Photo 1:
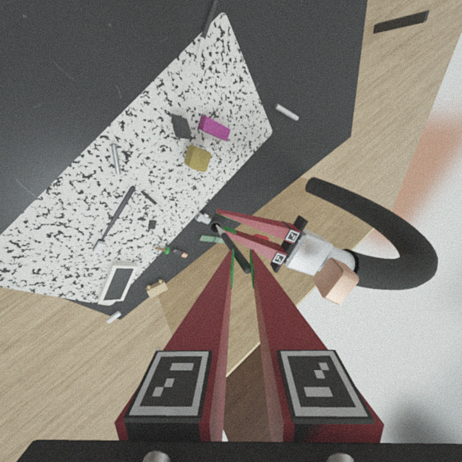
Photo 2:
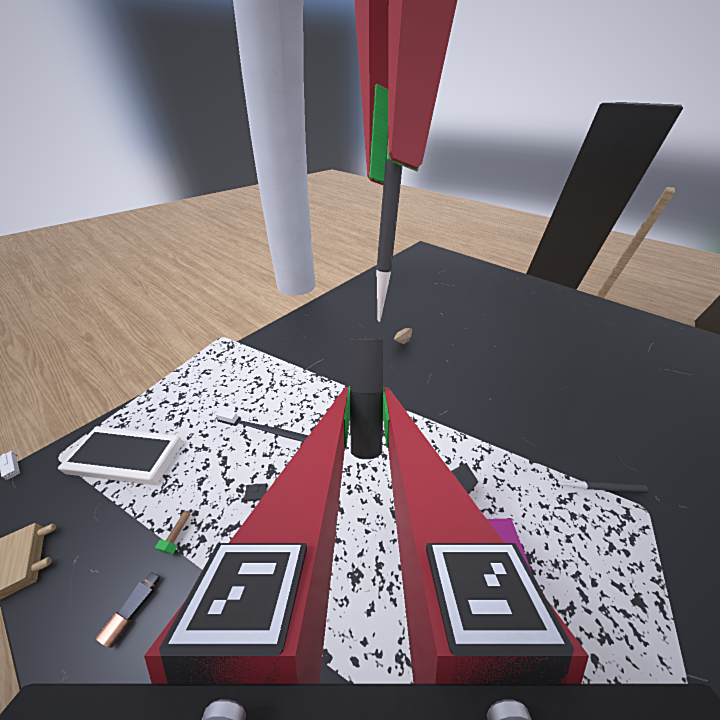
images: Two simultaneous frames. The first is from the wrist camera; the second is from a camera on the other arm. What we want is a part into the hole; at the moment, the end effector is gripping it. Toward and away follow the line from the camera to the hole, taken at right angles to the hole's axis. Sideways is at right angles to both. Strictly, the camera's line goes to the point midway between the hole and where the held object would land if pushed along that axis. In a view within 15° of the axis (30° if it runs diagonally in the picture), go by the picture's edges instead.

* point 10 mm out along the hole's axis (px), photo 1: (214, 230)
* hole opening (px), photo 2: (366, 338)

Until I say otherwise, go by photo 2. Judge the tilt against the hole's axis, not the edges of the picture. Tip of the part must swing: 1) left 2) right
2

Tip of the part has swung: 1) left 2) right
1

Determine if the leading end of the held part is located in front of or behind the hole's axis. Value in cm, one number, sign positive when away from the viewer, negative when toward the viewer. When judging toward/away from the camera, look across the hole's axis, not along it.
0.1

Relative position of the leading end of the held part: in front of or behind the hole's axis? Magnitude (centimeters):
behind, 0.1 cm
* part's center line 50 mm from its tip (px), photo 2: (389, 215)
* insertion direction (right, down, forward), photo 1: [0.02, -0.32, 0.95]
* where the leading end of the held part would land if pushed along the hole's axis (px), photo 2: (379, 338)
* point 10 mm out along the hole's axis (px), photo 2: (366, 319)
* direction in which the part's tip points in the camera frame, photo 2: [-0.07, 0.89, 0.45]
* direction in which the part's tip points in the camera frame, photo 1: [-0.36, -0.38, 0.85]
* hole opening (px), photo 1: (215, 227)
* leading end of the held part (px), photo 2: (379, 321)
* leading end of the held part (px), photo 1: (216, 225)
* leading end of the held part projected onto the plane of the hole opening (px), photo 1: (217, 222)

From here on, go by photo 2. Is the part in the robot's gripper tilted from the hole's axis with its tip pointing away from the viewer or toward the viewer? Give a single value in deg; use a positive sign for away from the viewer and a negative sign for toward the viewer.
23

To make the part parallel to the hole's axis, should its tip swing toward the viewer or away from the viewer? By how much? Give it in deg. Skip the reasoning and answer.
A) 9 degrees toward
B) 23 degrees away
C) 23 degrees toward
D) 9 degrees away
C
